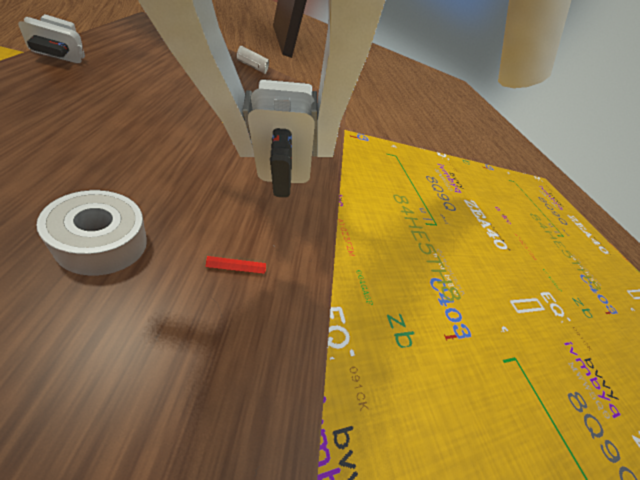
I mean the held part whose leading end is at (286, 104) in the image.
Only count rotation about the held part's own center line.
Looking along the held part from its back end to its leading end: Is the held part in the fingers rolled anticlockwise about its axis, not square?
no

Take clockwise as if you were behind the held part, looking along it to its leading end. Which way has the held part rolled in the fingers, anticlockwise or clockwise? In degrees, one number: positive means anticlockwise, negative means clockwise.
-5

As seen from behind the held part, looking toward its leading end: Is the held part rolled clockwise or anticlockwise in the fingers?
clockwise
